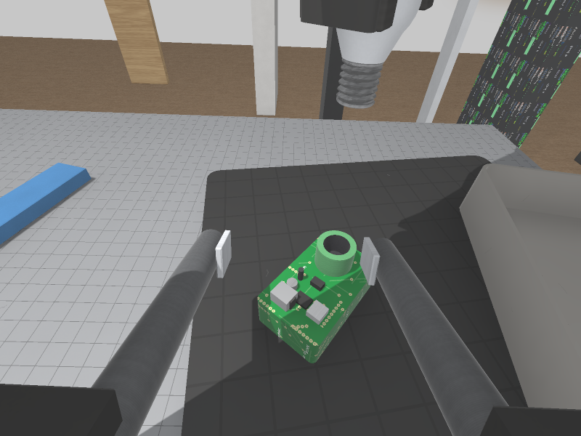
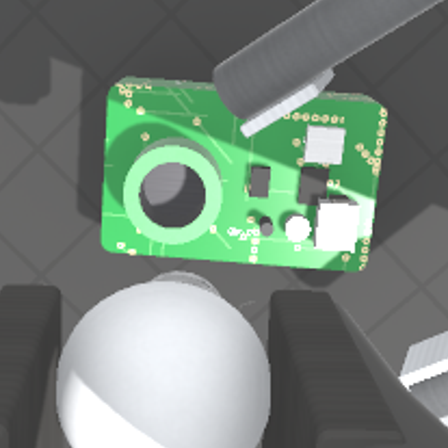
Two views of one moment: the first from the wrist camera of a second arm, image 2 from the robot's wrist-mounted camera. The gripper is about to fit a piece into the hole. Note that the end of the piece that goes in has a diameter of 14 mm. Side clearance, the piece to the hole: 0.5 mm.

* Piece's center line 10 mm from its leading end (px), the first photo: [360, 71]
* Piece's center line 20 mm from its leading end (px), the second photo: [170, 360]
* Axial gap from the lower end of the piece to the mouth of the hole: 80 mm
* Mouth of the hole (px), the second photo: [172, 195]
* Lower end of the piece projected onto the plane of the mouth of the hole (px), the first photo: [327, 247]
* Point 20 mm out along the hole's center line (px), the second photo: [167, 214]
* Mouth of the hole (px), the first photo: [336, 244]
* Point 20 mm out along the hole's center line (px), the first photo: [342, 218]
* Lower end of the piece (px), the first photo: [354, 101]
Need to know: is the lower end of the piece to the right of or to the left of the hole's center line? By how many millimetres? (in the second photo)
5 mm right
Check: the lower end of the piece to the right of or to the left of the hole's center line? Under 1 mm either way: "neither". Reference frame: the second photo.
Right
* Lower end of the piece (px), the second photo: [180, 314]
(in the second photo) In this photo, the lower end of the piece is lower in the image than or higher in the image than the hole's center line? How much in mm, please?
3 mm lower
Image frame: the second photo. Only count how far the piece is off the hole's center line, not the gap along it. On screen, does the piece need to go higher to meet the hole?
Yes
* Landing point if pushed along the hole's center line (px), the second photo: [195, 208]
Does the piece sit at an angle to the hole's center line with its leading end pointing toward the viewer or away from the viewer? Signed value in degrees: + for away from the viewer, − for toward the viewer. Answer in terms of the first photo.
-1.3
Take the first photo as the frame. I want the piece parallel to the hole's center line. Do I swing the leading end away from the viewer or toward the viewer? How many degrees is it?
1.3° away
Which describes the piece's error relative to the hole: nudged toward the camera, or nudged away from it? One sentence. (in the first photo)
It's nudged toward the camera.
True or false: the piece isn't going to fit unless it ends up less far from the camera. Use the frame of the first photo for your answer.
False
